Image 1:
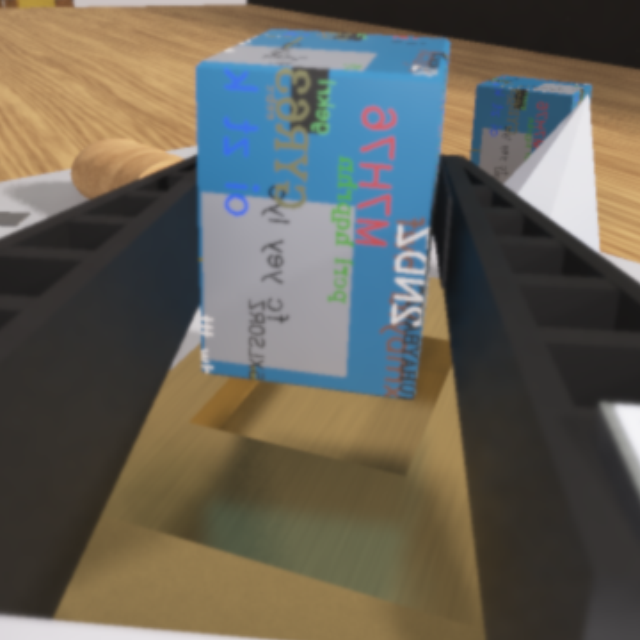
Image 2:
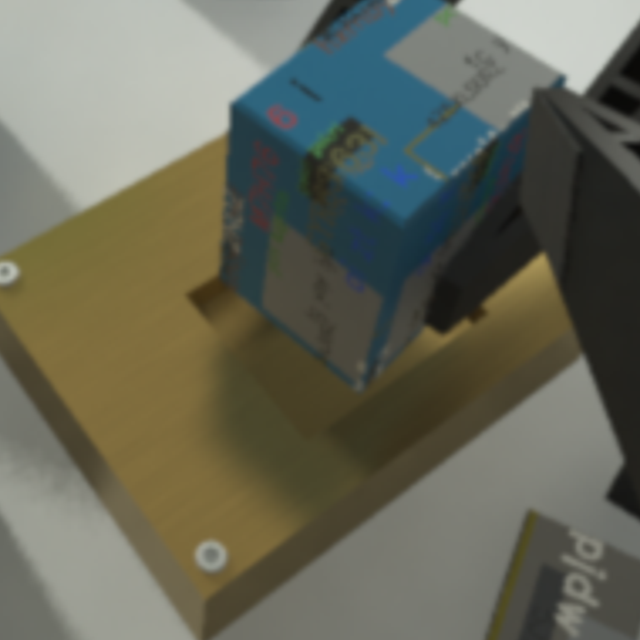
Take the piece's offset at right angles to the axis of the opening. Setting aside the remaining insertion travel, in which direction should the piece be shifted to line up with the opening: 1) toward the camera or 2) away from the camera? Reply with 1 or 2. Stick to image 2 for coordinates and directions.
1
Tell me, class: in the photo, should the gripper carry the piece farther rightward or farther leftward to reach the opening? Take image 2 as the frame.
It should carry it farther leftward.
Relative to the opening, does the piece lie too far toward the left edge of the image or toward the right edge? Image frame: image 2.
It lies too far toward the right edge.
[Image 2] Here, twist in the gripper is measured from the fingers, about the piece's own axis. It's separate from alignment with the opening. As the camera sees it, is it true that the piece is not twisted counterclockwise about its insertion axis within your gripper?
Yes
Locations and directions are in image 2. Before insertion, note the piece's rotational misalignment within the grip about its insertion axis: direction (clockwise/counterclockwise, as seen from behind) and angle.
Clockwise, 5°
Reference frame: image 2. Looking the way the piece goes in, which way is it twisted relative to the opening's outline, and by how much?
Counterclockwise, 10°
